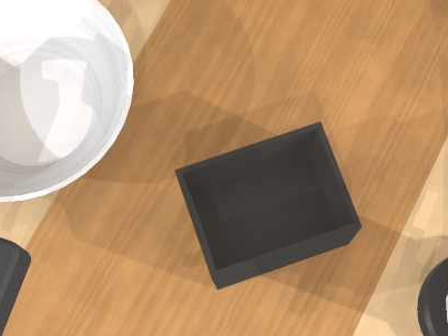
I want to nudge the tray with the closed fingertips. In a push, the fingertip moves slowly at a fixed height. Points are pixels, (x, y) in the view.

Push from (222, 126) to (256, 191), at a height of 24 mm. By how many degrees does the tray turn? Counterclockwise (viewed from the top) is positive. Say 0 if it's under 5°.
0
